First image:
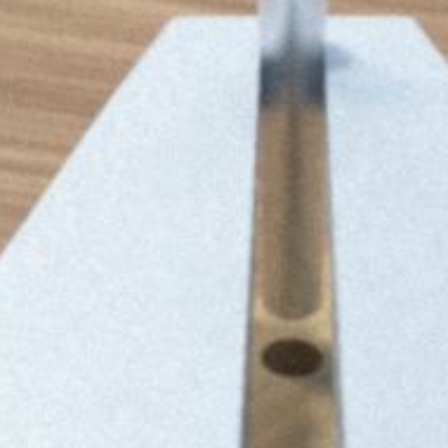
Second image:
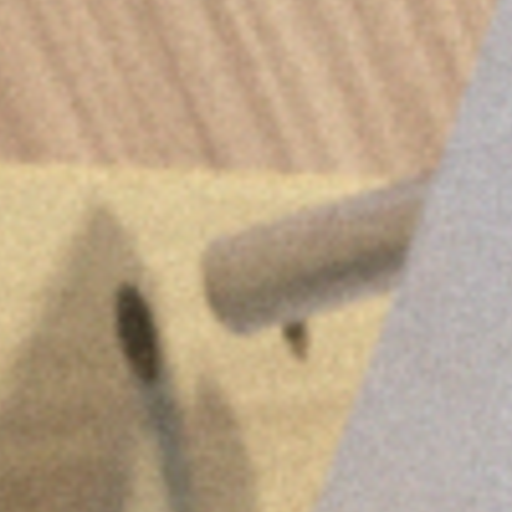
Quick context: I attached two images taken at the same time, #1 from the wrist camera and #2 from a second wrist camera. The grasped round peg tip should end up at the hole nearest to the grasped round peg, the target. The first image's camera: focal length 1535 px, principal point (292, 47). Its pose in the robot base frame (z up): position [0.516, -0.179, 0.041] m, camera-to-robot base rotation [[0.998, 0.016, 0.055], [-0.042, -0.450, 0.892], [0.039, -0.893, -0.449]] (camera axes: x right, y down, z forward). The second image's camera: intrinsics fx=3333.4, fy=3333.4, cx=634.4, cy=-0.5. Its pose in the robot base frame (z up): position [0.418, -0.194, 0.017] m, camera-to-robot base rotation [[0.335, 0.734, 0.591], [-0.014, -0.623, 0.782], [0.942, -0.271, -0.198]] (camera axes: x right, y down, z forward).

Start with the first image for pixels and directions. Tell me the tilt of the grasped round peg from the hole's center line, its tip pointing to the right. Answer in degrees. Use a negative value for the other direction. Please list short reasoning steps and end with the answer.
Tip at (292, 305)
20 mm back along its center line: (292, 108)
If it were straight, that would be at (301, 108)
The difference has a component of 9.4 px to the left
At about 12.04 px/mm, that's 9.4 / 12.04 = 0.8 mm
Its tail end leans asin(0.8 / 20) = 2° that way, so its tip points to the right
Final answer: 2
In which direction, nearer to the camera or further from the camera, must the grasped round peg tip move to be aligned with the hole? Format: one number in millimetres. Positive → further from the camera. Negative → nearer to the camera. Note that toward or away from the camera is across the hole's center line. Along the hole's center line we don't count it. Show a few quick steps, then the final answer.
The first image: tip at (292, 305), hole at (292, 357)
The second image: tip at (220, 290), hole at (138, 334)
Let g be the gap along the axis, d the offset away from the first image's camera, and s the offset to the right in the first image
s ≈ -0.2 mm
In the first image it looks 4.5 mm out along the axis: 0.79 g + 0.62 d = 4.5
In the second image it looks -1.1 mm across the axis (down is positive): -0.59 d + 0.81 s = -1.1
Solving: g = 4.4 mm, d = 1.6 mm
Final answer: -1.6
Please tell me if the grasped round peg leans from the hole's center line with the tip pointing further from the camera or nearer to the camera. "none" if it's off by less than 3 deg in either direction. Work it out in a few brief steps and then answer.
If it were straight, the grasped round peg would be seen about 54° from end-on
It's seen about 54° from end-on
Its tail end leans 54 - 54 = 0°
Final answer: none
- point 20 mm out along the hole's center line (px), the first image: (301, 165)
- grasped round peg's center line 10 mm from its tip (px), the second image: (396, 235)
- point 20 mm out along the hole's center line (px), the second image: (499, 235)
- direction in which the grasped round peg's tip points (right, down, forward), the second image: [-0.93, 0.30, 0.22]
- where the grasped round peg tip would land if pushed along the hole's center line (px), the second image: (140, 312)
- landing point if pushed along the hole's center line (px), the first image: (290, 346)
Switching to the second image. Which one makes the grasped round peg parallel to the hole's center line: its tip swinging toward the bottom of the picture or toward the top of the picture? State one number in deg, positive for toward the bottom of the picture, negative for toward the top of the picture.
-2
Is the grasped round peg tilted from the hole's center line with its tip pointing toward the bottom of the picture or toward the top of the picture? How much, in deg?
2 deg down
